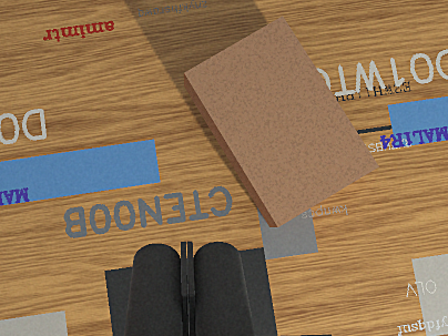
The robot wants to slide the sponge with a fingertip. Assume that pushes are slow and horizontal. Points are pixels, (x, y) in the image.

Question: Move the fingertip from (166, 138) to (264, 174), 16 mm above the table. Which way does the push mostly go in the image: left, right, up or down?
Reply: right

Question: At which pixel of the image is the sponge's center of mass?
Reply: (276, 124)

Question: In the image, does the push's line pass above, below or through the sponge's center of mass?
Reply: Below it

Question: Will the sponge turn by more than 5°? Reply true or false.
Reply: true
